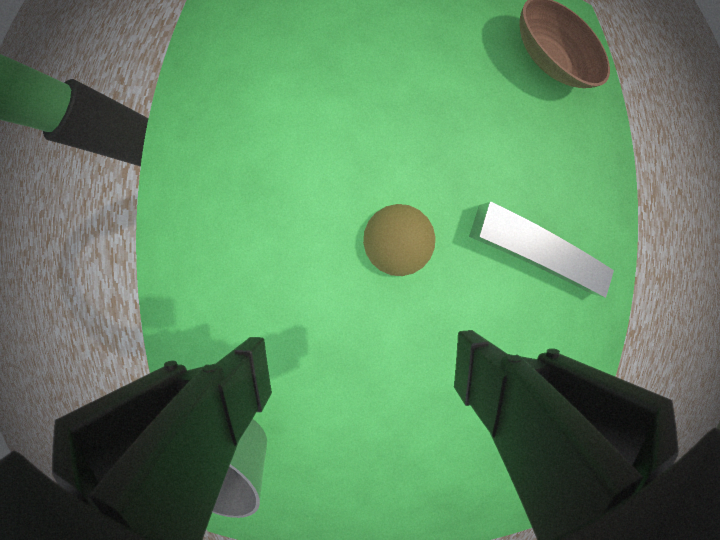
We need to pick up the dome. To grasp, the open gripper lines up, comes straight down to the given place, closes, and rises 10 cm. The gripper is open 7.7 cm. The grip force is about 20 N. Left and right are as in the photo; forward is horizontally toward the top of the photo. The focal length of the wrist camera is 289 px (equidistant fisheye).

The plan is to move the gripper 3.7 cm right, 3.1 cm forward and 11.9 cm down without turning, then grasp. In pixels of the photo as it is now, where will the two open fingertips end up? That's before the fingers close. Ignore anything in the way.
(358, 265) and (453, 262)

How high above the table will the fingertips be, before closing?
0.4 cm

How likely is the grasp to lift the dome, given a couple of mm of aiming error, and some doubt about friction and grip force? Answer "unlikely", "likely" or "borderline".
likely

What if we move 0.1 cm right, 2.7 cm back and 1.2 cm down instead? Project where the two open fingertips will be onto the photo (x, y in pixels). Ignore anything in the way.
(283, 406) and (443, 401)

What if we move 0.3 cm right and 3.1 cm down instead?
(291, 341) and (442, 336)

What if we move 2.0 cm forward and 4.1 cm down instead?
(288, 300) and (433, 295)

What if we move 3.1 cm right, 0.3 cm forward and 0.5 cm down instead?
(344, 357) and (516, 344)

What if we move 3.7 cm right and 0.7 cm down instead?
(358, 362) and (522, 347)

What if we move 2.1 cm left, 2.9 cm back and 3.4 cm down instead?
(254, 385) and (392, 386)

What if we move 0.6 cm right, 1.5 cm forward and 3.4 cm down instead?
(297, 311) and (448, 306)
